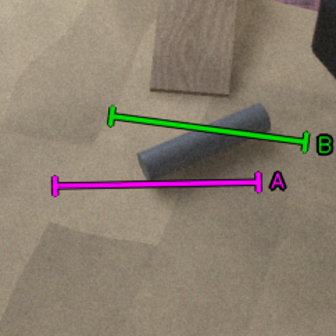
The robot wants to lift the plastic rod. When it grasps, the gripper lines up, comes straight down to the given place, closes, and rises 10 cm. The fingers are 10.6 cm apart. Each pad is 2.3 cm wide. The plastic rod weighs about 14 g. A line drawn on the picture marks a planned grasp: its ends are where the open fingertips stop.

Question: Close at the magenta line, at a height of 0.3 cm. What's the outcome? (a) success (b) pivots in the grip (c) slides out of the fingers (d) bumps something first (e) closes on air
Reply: c
